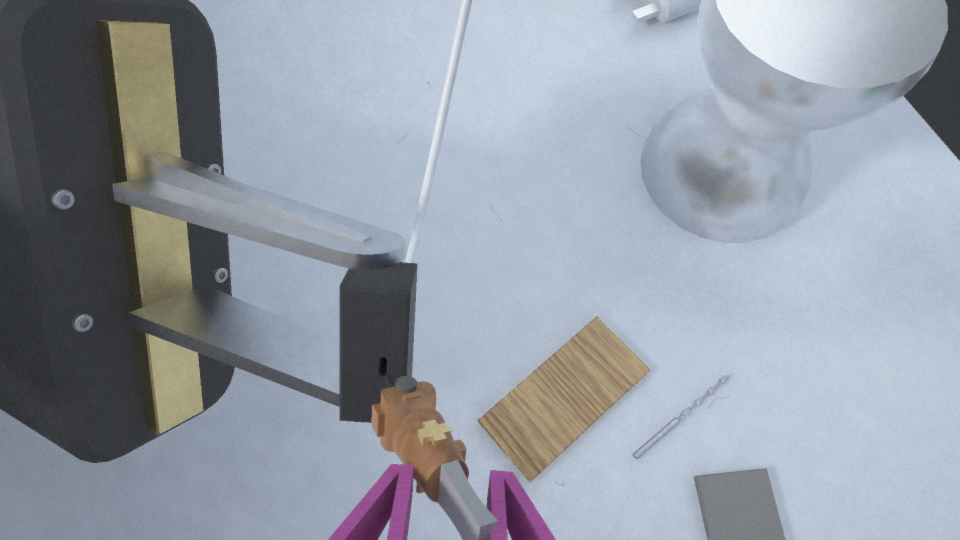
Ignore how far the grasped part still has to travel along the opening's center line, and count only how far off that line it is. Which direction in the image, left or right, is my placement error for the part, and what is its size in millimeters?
Right, 1.5 mm
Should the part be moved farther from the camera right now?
No
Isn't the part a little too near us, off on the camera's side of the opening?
No
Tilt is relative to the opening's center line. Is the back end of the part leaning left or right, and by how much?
Right, 28°
